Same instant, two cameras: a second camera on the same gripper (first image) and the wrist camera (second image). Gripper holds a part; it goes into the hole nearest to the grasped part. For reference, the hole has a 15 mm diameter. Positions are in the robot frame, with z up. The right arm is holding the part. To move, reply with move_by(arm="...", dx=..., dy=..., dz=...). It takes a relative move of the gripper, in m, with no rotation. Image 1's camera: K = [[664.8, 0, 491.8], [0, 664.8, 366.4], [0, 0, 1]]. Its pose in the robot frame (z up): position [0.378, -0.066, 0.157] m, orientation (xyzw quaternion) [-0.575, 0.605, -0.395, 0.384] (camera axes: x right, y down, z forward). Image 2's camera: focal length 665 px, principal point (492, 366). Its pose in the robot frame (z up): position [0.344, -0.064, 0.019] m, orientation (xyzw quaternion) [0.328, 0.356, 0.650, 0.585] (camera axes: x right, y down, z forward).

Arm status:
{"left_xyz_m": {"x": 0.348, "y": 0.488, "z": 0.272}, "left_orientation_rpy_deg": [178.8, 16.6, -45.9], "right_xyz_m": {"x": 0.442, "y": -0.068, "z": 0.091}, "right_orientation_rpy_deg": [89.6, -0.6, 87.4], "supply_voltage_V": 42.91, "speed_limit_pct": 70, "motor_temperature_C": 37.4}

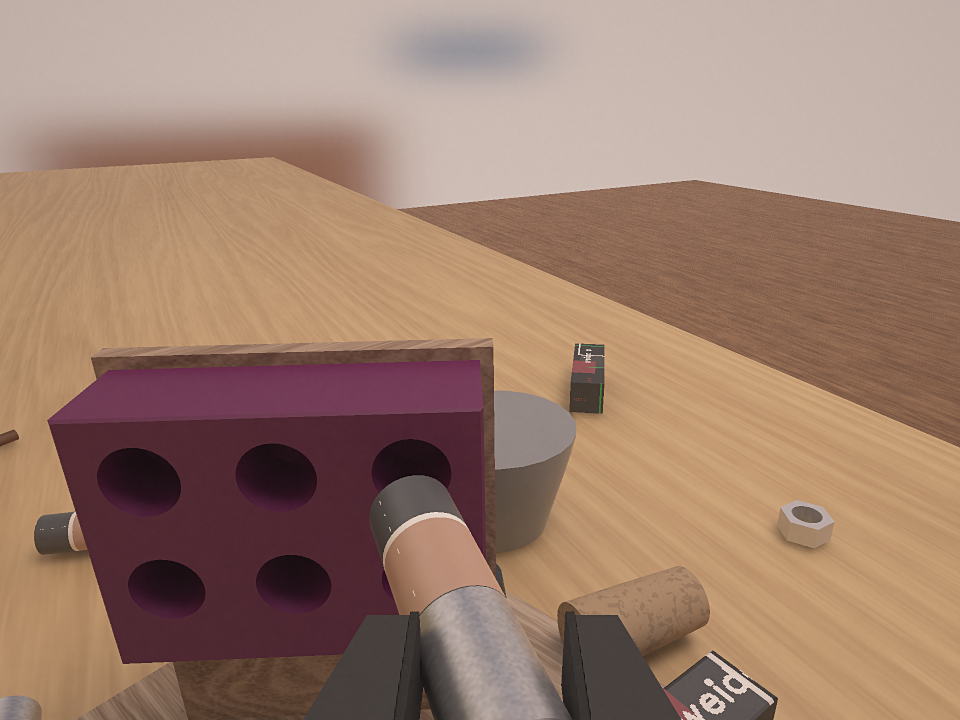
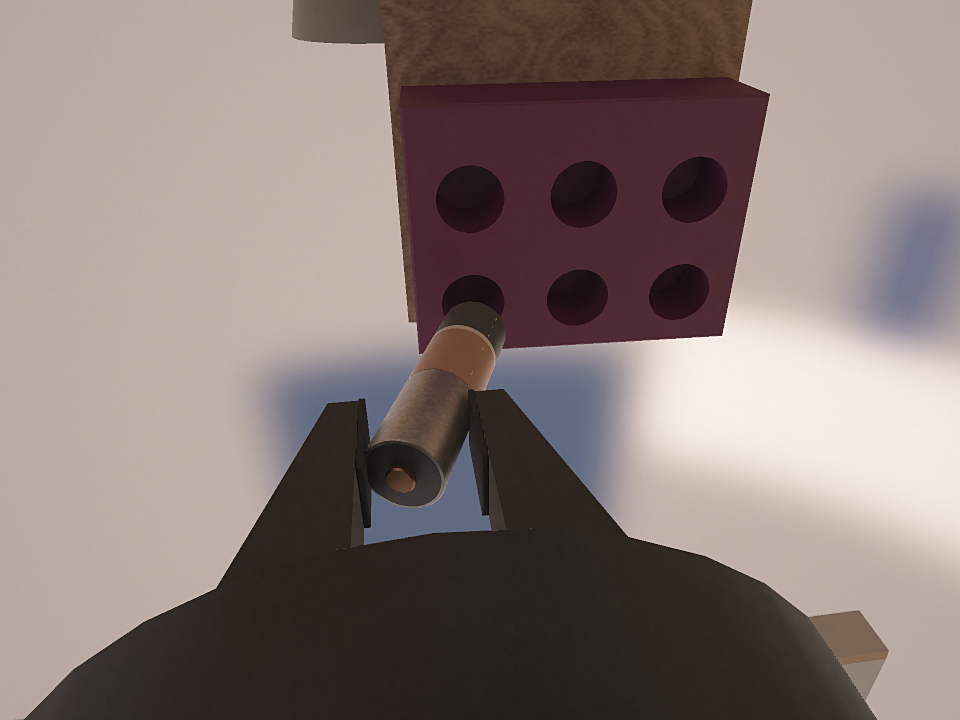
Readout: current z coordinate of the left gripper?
0.272
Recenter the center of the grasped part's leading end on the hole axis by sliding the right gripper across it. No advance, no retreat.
move_by(arm="right", dx=0.000, dy=0.001, dz=0.000)
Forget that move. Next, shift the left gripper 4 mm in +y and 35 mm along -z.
move_by(arm="left", dx=0.000, dy=0.004, dz=-0.035)
